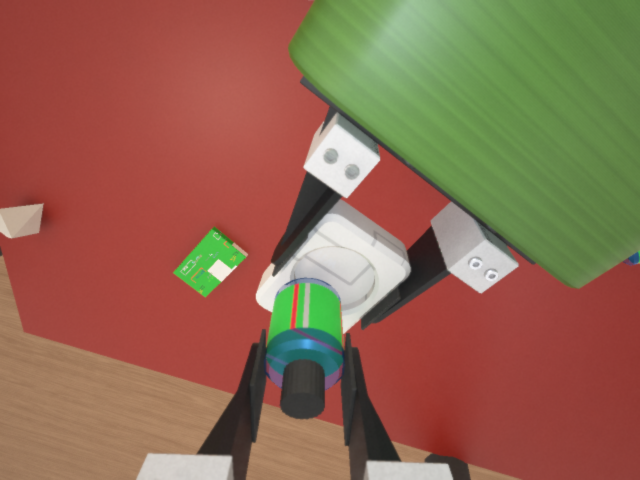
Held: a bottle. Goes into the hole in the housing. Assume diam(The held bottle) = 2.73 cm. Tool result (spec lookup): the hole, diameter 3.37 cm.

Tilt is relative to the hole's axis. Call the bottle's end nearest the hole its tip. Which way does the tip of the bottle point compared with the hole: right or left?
Left
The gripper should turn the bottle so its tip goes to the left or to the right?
So the tip goes to the right.
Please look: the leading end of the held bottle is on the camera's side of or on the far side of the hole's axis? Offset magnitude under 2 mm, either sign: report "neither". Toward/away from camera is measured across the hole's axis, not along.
Far side
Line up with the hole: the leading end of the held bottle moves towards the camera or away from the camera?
Towards
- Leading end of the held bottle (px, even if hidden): [307, 300]
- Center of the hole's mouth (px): [334, 283]
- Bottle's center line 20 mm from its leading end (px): [305, 337]
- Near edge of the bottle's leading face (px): [309, 278]
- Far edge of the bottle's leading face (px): [306, 321]
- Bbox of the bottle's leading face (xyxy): [279, 278, 335, 321]
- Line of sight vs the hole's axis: 39°
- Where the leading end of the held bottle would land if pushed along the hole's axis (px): [308, 295]
